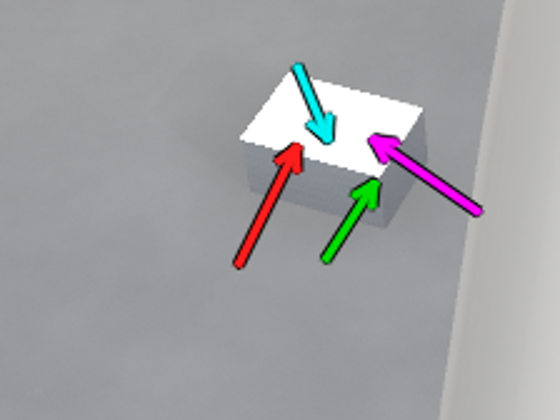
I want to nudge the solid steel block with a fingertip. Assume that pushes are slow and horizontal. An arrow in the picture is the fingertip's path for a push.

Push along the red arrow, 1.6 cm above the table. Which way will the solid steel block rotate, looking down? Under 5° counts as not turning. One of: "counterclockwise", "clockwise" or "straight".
clockwise

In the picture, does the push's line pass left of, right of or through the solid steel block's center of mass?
Left of it

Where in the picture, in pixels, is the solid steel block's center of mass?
[336, 150]

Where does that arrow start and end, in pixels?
From [238, 264] to [296, 147]
